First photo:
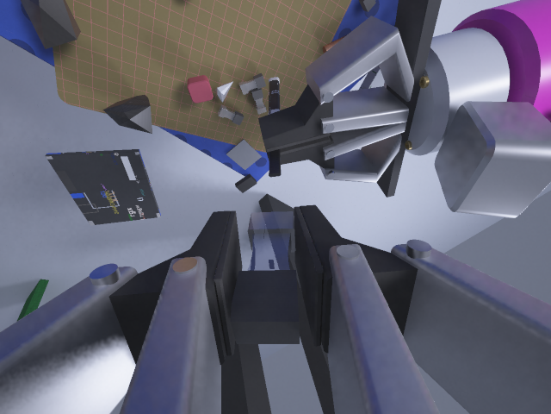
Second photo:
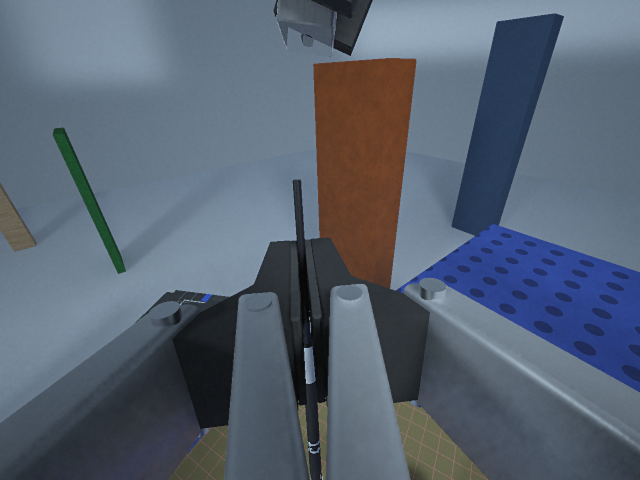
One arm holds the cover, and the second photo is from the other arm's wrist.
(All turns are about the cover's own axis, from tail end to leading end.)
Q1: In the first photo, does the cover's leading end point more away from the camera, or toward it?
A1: away

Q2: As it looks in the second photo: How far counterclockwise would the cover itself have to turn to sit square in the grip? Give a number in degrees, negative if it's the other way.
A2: 3

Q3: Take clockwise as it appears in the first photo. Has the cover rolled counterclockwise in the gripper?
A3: yes

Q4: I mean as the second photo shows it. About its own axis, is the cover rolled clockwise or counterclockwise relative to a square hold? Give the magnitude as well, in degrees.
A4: clockwise, 3°
